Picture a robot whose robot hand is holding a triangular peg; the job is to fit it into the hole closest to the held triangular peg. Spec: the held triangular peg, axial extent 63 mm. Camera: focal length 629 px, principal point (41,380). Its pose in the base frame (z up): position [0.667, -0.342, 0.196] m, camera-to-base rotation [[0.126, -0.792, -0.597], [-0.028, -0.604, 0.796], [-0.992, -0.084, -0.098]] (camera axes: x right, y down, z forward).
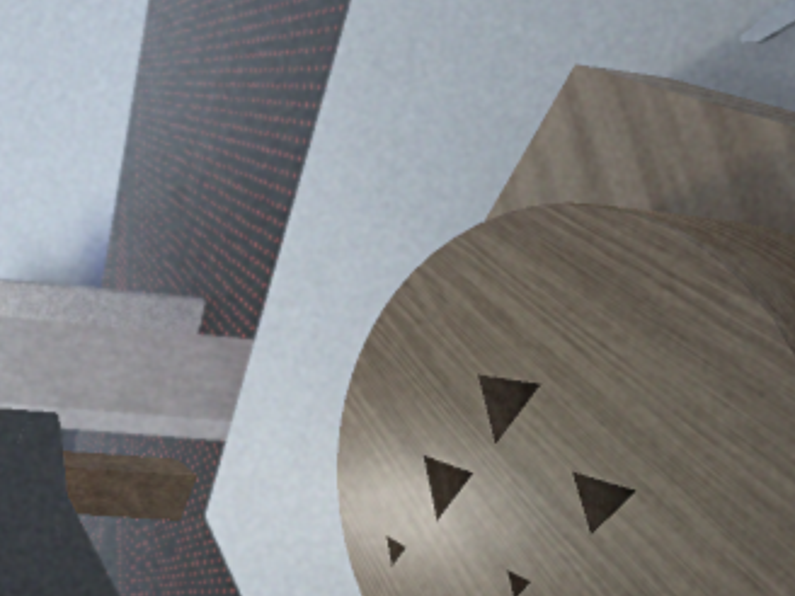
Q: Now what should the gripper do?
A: Move the triangular peg 3.2 mm up in the image and 3.2 mm toward the camera. Then push it straight in.

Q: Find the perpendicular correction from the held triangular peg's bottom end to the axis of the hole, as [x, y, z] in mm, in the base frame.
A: [4.5, 0.0, 0.0]

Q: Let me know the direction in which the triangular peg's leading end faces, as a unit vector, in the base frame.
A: [0.00, 0.00, -1.00]

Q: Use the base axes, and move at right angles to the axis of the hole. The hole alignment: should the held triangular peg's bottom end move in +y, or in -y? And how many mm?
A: 0.0 mm
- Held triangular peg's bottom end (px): (184,485)
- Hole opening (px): (598,499)
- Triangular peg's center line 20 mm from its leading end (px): (87,478)
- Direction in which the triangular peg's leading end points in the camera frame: [0.99, 0.08, 0.10]
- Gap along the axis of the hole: 89.6 mm
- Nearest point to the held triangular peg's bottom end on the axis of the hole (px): (190,469)
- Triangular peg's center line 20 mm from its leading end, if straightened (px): (87,478)
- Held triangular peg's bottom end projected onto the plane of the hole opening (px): (585,512)
